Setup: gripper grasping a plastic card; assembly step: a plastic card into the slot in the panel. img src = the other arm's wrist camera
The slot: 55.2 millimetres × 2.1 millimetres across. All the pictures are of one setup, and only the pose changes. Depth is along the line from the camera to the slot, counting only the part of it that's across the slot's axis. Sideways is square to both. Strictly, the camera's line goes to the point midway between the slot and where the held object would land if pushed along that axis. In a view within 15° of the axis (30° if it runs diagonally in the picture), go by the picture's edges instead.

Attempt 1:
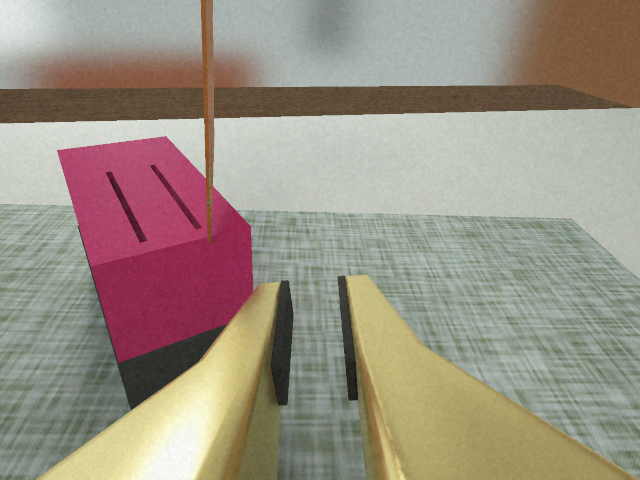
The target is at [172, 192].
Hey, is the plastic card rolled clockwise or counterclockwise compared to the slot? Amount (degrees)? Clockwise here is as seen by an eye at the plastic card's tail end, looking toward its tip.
clockwise, 22°
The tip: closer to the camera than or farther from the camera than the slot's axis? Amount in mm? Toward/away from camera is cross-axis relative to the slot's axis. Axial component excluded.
closer, 9.7 mm
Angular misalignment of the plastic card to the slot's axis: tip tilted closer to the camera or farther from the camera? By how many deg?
farther, 12°
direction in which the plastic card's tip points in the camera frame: [-0.15, 0.73, 0.67]

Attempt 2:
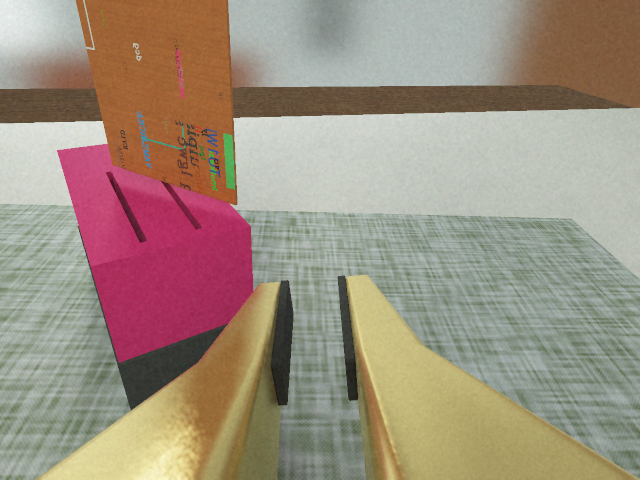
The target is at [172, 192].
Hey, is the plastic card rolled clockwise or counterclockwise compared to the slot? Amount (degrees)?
counterclockwise, 31°
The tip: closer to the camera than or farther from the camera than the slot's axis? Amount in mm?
0.0 mm
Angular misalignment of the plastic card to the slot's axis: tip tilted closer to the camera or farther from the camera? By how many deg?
farther, 2°
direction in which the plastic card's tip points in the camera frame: [-0.06, 0.83, 0.56]

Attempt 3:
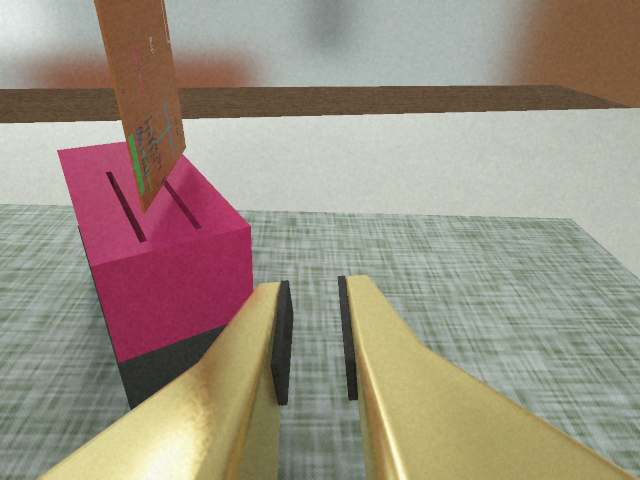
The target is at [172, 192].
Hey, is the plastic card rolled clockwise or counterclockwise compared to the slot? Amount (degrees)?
clockwise, 30°
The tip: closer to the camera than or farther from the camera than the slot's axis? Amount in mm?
farther, 5.2 mm
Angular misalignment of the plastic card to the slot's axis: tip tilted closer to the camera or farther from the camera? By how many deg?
0°
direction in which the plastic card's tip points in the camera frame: [-0.02, 0.84, 0.54]

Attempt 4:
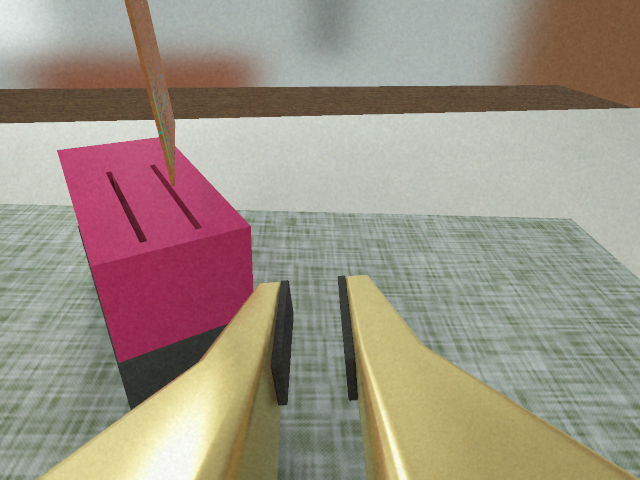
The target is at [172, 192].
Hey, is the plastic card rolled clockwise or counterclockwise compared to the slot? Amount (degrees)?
clockwise, 16°
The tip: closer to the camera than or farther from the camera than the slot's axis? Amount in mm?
closer, 6.5 mm
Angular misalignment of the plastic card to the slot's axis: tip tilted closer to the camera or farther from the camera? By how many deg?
0°
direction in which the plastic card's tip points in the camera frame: [0.04, 0.83, 0.55]

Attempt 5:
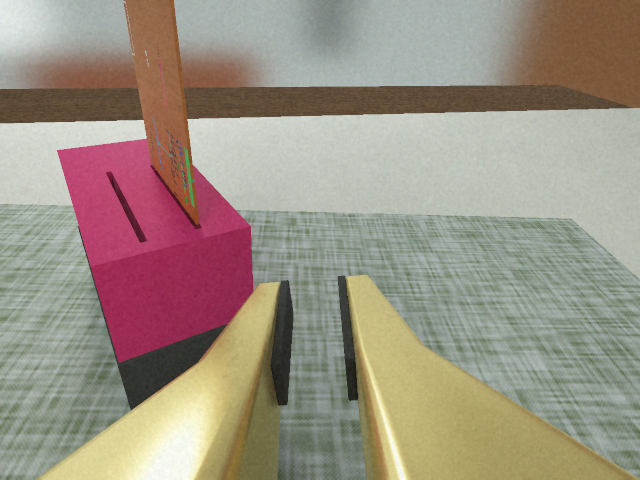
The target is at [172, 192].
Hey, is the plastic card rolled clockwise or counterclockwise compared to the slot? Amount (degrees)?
0°
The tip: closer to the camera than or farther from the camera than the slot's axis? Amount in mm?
0.0 mm
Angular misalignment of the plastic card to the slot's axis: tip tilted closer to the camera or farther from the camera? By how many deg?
0°
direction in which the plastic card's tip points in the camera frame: [-0.05, 0.85, 0.53]

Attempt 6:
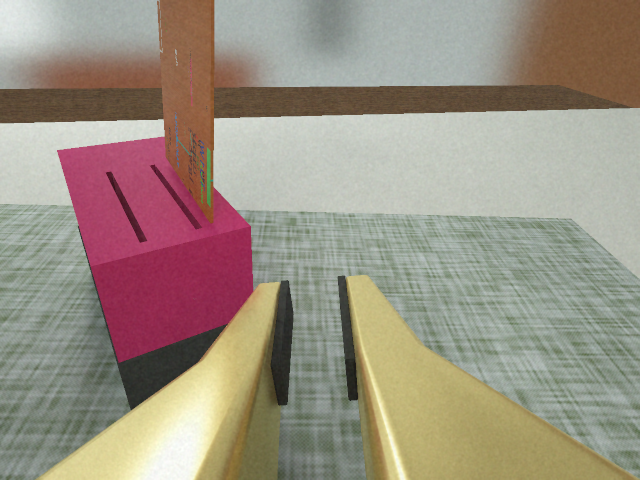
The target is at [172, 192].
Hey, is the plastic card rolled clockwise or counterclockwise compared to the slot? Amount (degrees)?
clockwise, 2°
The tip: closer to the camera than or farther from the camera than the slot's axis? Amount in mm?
farther, 1.4 mm
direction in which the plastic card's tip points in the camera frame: [-0.13, 0.85, 0.52]

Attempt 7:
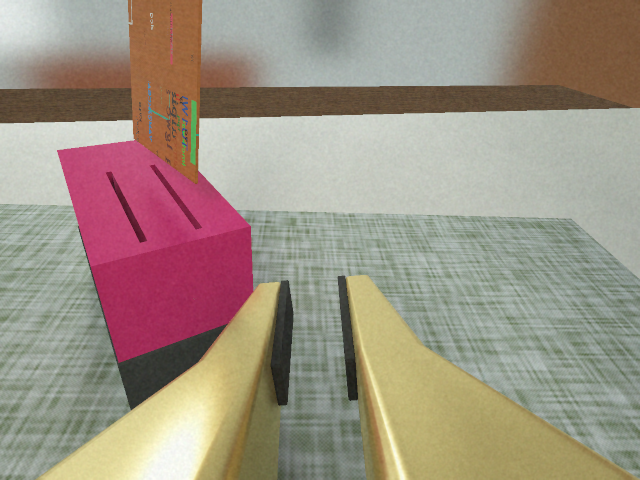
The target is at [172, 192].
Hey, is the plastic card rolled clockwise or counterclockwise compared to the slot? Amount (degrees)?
counterclockwise, 6°
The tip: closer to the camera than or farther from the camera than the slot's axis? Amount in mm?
farther, 3.4 mm
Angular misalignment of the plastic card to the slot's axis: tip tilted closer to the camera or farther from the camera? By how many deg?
closer, 5°
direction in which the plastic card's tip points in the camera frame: [-0.14, 0.90, 0.41]

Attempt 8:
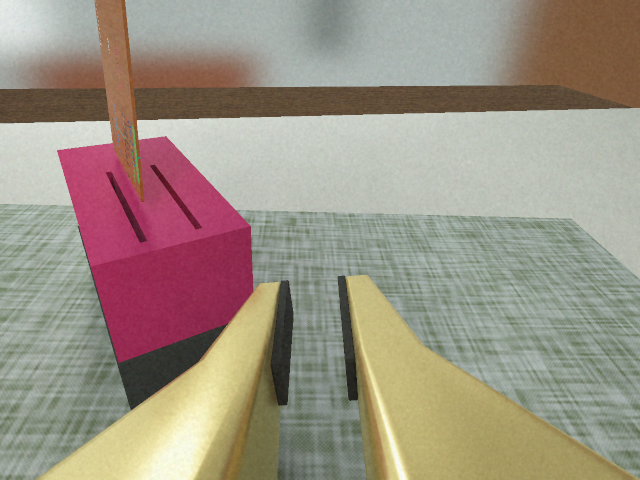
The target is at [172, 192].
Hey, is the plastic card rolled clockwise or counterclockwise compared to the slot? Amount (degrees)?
clockwise, 1°
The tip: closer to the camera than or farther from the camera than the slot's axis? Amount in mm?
farther, 16.0 mm
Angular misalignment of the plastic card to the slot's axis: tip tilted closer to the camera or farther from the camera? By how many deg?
closer, 2°
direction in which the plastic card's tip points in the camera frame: [-0.11, 0.87, 0.48]
